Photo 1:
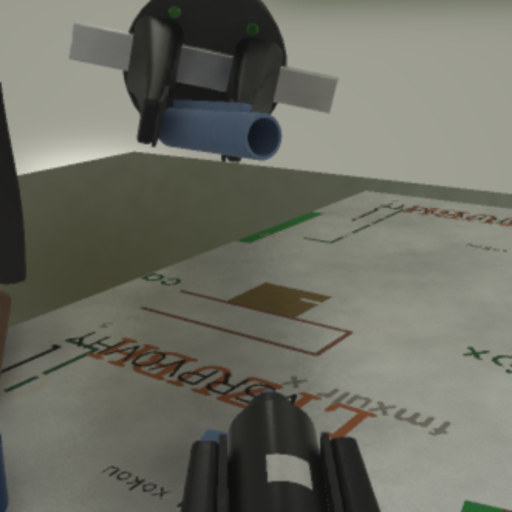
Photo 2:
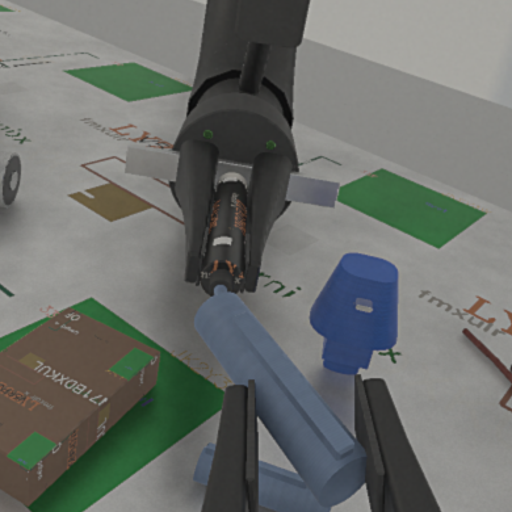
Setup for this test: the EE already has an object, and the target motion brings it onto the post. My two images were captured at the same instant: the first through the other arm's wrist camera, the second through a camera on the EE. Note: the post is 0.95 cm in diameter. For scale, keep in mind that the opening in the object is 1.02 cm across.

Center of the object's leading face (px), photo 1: [263, 137]
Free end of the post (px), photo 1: [268, 395]
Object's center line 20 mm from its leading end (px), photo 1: [223, 132]
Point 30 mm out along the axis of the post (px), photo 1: [262, 323]
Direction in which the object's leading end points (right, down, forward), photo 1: [0.55, 0.16, -0.82]
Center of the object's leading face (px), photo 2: [217, 313]
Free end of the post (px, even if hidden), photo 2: [219, 297]
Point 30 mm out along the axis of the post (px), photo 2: [214, 344]
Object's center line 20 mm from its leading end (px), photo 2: [262, 371]
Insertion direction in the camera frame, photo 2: [-0.01, -0.35, 0.94]
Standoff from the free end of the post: 69.9 mm
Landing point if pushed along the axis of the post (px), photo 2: [229, 207]
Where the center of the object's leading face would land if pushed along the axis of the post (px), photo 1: [278, 234]

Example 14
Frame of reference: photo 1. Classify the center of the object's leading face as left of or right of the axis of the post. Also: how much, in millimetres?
5.1 mm right

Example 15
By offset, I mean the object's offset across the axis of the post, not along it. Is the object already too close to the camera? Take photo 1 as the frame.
Yes

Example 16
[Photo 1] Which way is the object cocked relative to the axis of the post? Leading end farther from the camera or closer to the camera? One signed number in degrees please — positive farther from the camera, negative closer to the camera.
-6

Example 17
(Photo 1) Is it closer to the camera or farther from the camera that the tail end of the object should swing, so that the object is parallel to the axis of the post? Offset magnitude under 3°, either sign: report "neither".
Closer

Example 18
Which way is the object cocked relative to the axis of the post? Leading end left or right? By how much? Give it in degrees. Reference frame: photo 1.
33° right

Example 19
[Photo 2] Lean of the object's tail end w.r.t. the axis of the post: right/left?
Right
